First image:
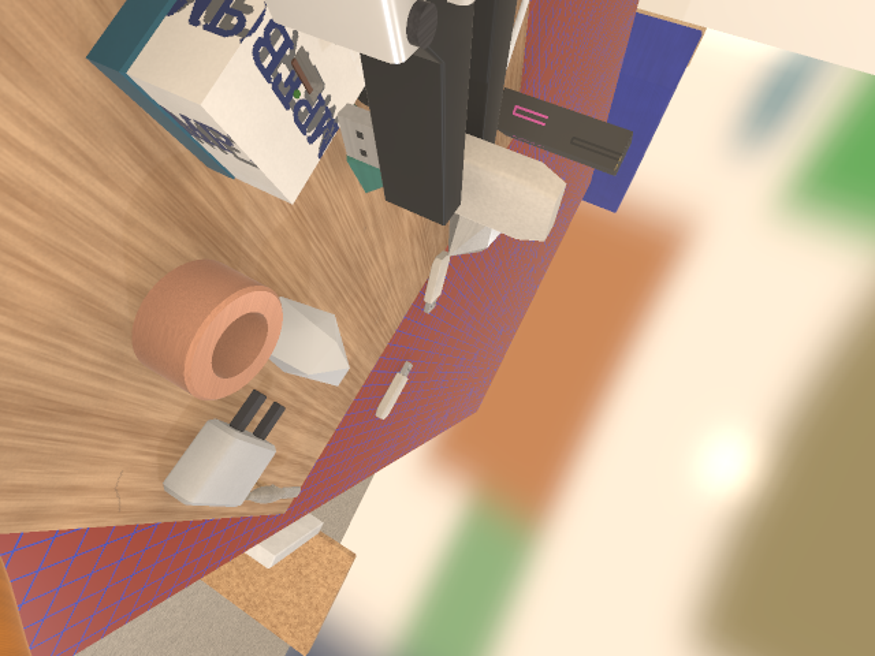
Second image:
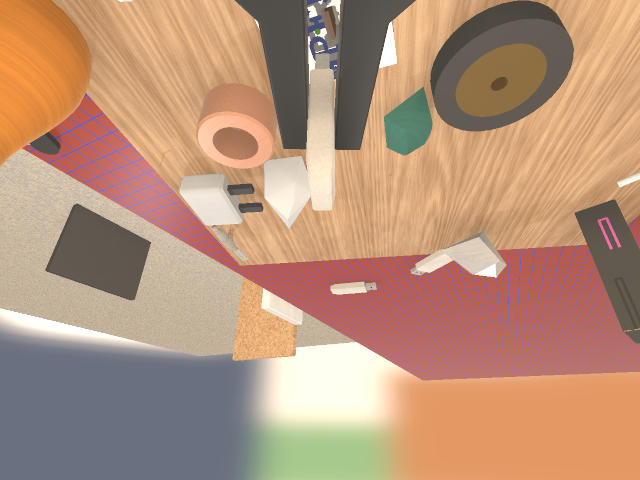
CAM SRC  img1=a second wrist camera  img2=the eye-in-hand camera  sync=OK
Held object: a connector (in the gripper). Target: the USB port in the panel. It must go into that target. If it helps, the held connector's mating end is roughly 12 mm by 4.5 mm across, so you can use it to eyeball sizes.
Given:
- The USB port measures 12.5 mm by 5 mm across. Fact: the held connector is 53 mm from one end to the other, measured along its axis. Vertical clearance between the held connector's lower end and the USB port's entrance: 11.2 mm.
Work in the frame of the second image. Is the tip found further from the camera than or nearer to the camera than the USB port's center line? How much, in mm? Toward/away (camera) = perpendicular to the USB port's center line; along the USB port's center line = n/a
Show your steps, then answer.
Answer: The second image: tip at (323, 70), USB port at (332, 26)
The first image: tip at (346, 129), USB port at (308, 75)
Let g be the gap along the axis, d the offset away from the second image's camera, and s the offset to the right in the second image
s ≈ -3.3 mm
In the second image it looks 12.5 mm out along the axis: 0.49 g + 0.87 d + 0.02 s = 12.5
In the first image it looks 10.8 mm out along the axis: 0.8 g + 0.41 d + 0.44 s = 10.8
Solving: g = 11.1 mm, d = 8.2 mm
=> Further, 8.2 mm
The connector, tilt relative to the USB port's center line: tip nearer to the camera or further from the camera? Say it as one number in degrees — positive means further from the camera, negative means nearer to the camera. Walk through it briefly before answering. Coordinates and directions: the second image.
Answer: If it were straight, the connector would be seen about 35° from end-on
It's seen about 35° from end-on
Its tail end leans 35 - 35 = 0°
=> 0
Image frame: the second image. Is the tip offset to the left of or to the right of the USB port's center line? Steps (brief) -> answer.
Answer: Tip at (323, 70), USB port at (332, 26)
Gap along the axis ≈ 11.2 mm
Pushed straight in, it lands at (323, 50)
Its miss has a component of 9.4 px to the left
Scale that way ≈ 2.89 px/mm
Offset = 9.4 / 2.89 = 3.3 mm
=> Left
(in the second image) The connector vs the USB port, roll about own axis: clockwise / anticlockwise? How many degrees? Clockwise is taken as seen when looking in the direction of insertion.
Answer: Clockwise, 15°
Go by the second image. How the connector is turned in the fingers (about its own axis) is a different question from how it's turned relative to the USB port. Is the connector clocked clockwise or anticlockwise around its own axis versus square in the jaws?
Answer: Anticlockwise
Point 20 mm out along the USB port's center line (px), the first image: (381, 103)
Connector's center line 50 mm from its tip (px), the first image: (542, 208)
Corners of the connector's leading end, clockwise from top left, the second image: (315, 53), (329, 52), (330, 85), (317, 85)
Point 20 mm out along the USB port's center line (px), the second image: (333, 63)
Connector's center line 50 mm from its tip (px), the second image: (321, 187)
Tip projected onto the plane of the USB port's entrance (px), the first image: (308, 114)
